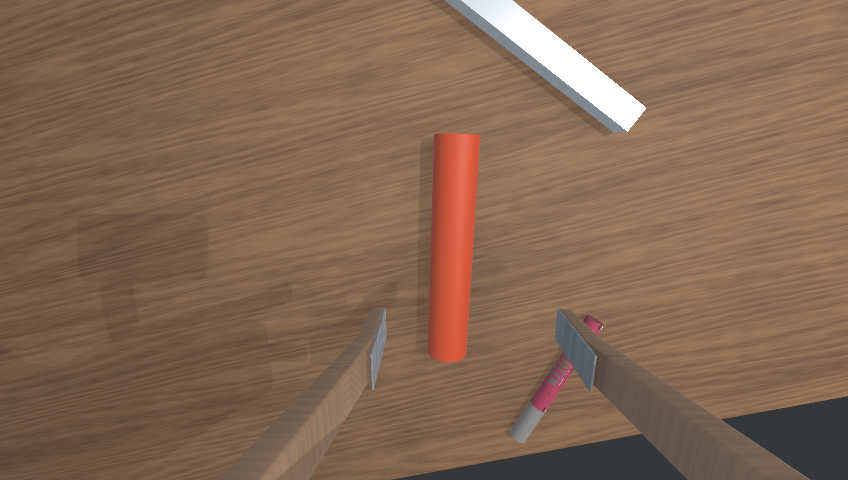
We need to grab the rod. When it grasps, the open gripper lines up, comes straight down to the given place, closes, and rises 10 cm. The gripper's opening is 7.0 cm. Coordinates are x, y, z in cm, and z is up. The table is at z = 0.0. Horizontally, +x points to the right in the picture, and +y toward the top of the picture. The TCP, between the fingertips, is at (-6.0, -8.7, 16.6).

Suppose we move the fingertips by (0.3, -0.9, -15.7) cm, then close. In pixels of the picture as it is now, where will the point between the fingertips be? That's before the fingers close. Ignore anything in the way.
(454, 244)

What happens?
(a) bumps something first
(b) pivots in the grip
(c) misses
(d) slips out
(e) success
e

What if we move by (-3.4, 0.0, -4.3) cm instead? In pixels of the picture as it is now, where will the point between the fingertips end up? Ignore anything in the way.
(397, 283)

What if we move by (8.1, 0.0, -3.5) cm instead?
(624, 291)

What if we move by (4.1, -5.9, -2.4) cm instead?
(541, 403)

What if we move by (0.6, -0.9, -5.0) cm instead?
(471, 294)
